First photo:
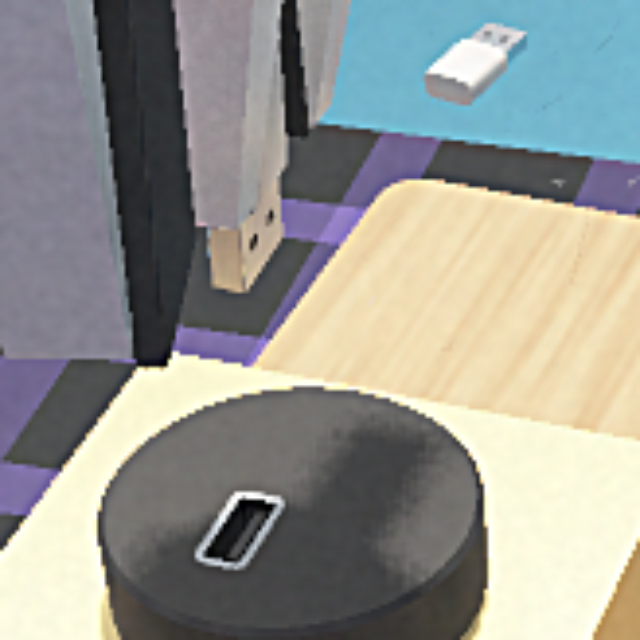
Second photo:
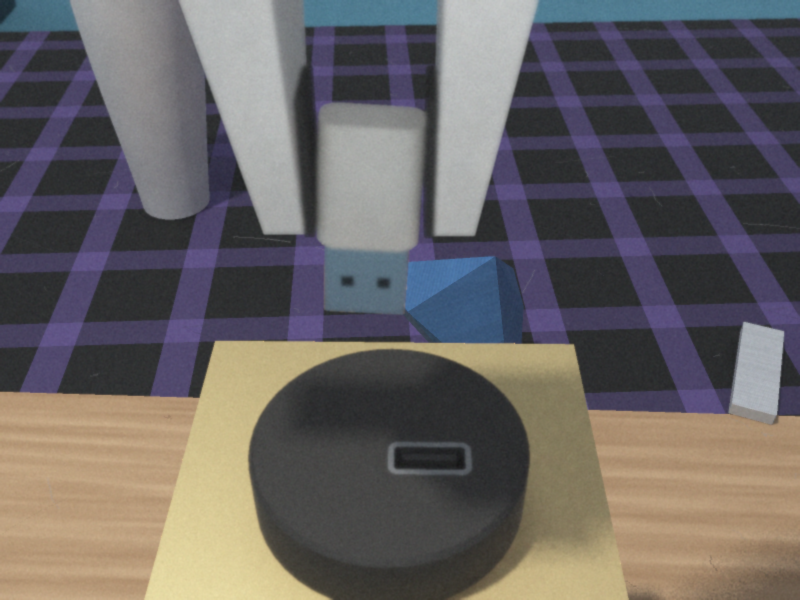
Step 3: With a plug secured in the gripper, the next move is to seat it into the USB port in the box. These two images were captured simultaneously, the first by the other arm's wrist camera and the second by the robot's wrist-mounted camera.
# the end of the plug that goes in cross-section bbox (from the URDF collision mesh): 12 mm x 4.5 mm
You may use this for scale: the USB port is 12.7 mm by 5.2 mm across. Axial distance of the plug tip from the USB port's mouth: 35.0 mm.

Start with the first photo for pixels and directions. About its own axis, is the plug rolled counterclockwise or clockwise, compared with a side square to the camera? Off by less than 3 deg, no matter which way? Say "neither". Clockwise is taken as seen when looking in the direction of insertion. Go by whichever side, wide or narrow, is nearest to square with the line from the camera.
clockwise
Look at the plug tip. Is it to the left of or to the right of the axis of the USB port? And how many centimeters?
0.5 cm right
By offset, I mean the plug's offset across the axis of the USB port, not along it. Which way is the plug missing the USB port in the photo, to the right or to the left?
It's missing it to the right.
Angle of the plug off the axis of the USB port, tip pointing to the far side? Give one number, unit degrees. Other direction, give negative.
5
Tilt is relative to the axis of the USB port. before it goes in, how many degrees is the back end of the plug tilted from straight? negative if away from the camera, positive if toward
+5°
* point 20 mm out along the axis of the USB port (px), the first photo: [223, 407]
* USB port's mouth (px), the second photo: [429, 458]
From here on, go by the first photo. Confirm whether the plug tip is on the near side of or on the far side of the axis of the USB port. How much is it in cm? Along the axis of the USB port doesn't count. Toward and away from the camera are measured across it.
0.9 cm to the far side
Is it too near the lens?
No
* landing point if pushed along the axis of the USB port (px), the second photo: [370, 455]
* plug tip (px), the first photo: [247, 262]
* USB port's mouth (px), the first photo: [240, 529]
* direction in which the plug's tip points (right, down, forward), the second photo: [-0.06, 0.81, 0.58]
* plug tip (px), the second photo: [365, 304]
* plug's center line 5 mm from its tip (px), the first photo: [245, 230]
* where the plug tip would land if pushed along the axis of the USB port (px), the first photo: [275, 480]
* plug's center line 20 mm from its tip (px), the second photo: [369, 187]
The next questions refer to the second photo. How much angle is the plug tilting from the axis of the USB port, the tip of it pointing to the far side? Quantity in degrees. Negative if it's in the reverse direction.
-4
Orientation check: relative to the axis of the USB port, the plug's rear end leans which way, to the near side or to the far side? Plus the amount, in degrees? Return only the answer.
4 deg to the far side
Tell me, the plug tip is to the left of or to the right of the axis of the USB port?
left
